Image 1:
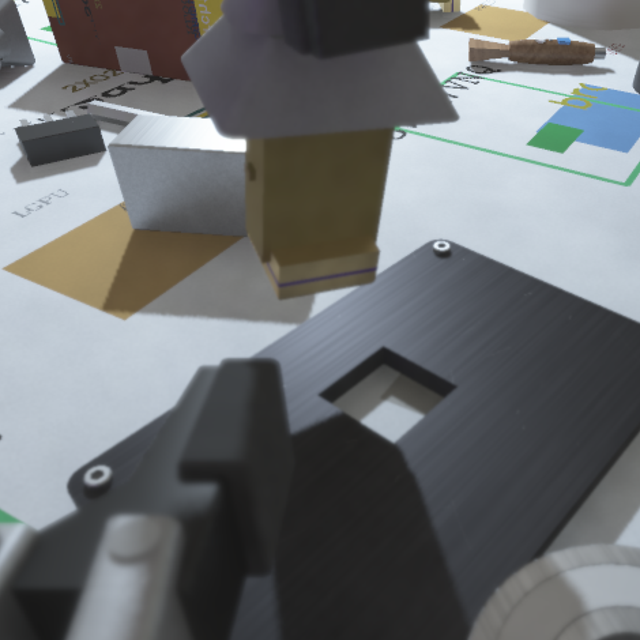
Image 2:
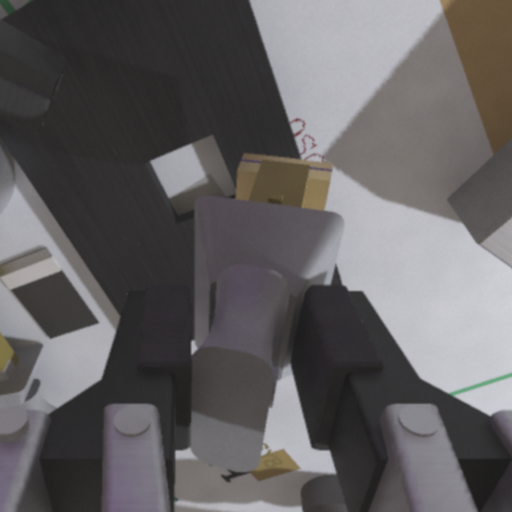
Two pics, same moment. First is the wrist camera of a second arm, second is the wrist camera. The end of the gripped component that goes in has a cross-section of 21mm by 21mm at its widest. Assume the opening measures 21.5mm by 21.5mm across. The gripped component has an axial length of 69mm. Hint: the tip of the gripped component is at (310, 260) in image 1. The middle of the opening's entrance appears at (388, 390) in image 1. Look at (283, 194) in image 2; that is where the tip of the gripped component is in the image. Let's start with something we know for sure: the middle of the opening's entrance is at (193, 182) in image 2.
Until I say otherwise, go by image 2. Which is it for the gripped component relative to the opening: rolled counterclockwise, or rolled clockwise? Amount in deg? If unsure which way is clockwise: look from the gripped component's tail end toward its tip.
25° clockwise
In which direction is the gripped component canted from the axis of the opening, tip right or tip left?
Right
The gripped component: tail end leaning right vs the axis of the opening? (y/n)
No
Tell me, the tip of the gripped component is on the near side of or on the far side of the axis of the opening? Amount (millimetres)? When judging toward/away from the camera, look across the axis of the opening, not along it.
5.9 mm to the near side
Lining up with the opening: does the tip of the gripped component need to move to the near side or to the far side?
Far side
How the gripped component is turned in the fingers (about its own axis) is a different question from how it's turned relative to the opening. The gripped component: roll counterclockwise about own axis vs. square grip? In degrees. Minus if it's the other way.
1
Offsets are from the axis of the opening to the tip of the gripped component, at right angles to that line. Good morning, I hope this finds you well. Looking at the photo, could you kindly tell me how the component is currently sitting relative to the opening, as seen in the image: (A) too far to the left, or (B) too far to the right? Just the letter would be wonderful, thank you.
B
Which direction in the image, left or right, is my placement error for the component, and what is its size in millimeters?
Right, 24.4 mm
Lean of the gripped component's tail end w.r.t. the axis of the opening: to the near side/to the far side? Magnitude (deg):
5° to the far side
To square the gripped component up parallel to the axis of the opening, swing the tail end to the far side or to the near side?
Near side
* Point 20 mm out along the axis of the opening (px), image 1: (386, 316)
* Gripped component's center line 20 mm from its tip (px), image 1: (316, 179)
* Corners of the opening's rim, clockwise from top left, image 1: (316, 395), (383, 345), (458, 386), (393, 443)
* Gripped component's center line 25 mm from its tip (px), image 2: (268, 253)
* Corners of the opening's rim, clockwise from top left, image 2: (144, 163), (212, 134), (240, 200), (176, 224)
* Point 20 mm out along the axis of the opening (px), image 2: (188, 214)
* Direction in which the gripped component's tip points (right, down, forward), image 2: [0.27, -0.68, 0.69]
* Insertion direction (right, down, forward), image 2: [0.09, -0.63, 0.77]
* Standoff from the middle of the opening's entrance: 20.5 mm
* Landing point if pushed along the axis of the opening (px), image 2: (278, 162)
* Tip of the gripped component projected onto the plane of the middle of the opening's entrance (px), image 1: (318, 335)
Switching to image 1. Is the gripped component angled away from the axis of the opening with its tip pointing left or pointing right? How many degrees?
8° left
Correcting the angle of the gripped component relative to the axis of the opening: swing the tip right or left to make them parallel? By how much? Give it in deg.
8° right
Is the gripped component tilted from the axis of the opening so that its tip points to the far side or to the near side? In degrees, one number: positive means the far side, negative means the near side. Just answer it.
8
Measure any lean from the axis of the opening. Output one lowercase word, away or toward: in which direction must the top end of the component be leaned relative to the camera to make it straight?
away
